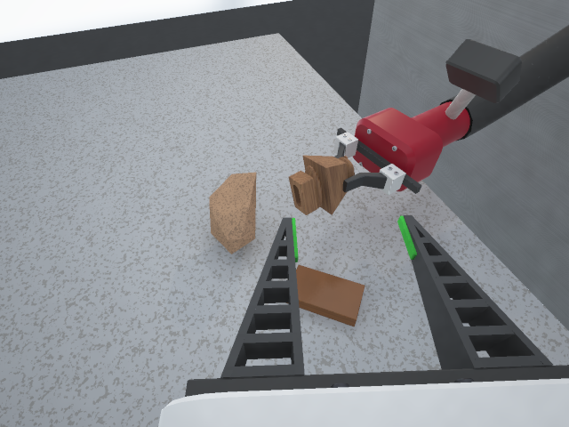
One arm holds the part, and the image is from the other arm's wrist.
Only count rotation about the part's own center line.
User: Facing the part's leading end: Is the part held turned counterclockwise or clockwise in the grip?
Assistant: counterclockwise
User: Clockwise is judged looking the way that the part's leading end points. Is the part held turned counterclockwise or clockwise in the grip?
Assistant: clockwise
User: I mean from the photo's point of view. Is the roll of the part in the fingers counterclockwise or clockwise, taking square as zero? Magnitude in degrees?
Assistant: counterclockwise, 14 degrees
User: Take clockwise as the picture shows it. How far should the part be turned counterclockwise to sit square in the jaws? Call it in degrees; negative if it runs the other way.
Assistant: -14
